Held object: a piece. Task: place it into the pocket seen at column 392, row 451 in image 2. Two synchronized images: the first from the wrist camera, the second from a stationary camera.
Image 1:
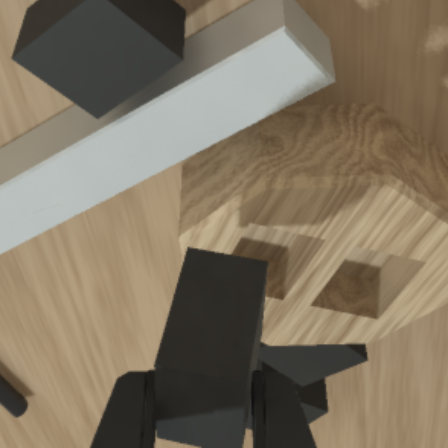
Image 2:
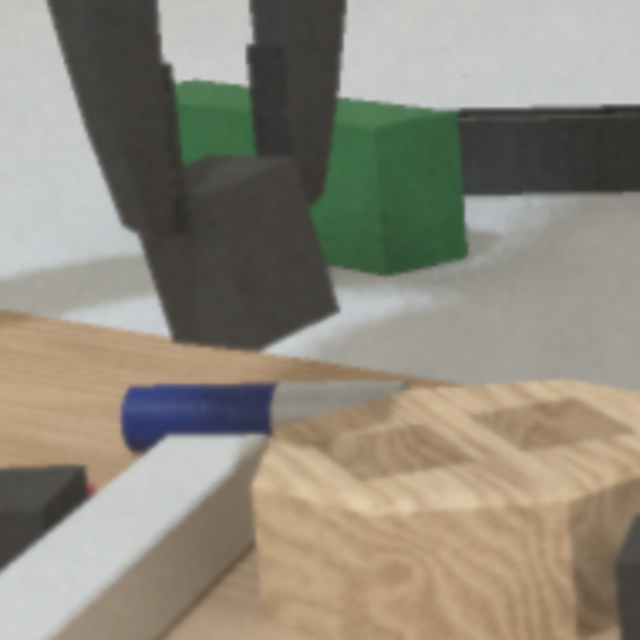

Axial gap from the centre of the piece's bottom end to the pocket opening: 16 mm
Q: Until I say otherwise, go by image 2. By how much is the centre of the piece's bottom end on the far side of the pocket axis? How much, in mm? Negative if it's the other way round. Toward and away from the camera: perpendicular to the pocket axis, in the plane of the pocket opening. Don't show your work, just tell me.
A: 8
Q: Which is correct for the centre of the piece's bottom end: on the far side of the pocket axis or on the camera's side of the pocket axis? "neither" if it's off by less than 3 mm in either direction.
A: Far side
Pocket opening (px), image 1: (267, 263)
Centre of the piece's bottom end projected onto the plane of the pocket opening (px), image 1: (225, 213)
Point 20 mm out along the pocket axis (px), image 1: (272, 362)
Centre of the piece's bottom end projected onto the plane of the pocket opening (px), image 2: (267, 448)
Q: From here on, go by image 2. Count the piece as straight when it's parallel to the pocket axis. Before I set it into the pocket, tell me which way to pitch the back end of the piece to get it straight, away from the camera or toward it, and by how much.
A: Away from the camera by 3°
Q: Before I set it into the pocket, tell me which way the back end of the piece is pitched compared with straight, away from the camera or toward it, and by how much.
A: Toward the camera by 3°
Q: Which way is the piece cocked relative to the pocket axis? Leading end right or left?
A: Right
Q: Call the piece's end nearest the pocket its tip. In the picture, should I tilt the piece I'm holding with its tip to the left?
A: Yes
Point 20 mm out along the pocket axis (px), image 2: (379, 298)
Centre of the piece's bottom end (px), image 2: (256, 327)
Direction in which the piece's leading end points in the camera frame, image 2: [0.25, 0.93, 0.27]
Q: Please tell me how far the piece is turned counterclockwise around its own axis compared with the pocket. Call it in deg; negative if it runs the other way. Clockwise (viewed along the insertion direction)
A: 18
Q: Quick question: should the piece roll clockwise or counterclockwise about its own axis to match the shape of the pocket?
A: Clockwise
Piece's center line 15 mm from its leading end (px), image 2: (221, 218)
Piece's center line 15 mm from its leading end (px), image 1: (207, 374)
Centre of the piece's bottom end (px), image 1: (225, 292)
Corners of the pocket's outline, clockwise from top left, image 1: (249, 222), (326, 239), (283, 300), (212, 285)
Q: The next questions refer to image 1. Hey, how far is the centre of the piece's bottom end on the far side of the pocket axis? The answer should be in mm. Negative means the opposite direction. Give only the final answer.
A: -16
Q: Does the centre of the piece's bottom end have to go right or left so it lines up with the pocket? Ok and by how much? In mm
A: 8 mm right
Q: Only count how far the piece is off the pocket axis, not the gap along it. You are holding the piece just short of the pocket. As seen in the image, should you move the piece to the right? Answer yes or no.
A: Yes
